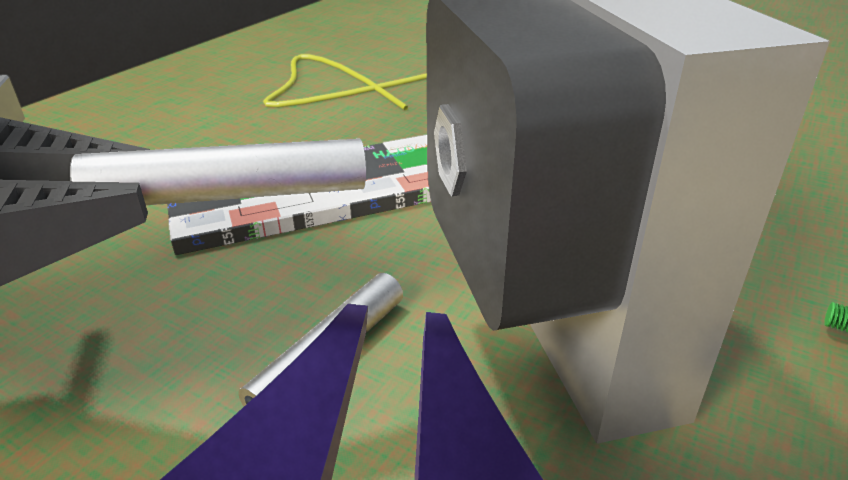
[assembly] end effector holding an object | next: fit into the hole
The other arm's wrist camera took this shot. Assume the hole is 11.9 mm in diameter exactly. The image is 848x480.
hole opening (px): (444, 151)
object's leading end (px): (361, 164)
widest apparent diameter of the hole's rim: 50 px
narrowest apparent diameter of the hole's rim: 12 px
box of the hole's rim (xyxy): [438, 126, 451, 175]
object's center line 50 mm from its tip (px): (128, 179)
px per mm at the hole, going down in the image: 4.2
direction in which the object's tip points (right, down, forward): [0.96, -0.09, 0.25]
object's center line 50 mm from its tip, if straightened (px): (132, 191)
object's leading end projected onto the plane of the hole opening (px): (446, 153)
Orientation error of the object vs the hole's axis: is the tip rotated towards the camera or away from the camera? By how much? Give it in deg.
away, 3°
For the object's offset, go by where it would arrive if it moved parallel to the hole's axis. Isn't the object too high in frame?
No
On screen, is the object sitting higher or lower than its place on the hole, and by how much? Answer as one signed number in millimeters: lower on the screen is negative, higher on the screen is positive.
-1 mm
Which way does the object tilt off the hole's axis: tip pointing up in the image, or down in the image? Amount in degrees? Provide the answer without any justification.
down, 3°
